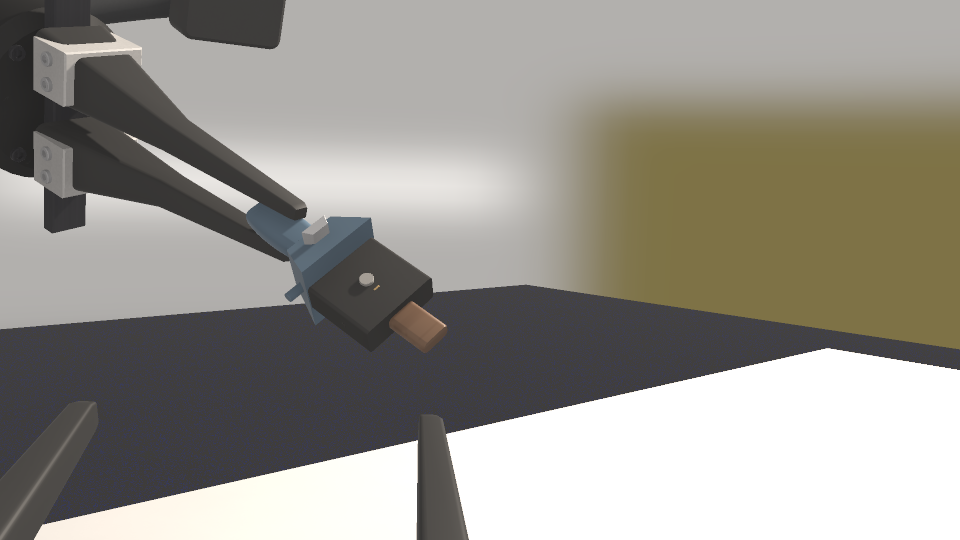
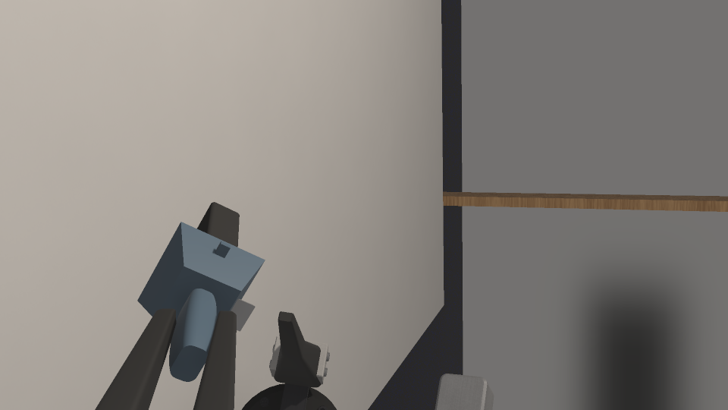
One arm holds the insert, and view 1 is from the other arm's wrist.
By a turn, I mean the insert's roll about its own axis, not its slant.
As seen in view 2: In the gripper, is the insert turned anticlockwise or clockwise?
Clockwise

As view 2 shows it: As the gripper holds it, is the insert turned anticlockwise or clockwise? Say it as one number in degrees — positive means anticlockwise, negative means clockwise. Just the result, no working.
-26.8

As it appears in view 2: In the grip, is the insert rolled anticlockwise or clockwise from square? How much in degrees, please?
26.8 degrees clockwise

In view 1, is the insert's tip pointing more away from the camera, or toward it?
Toward

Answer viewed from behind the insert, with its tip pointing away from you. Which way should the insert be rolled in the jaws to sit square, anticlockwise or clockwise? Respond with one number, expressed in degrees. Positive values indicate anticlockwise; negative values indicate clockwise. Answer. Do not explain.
26.8
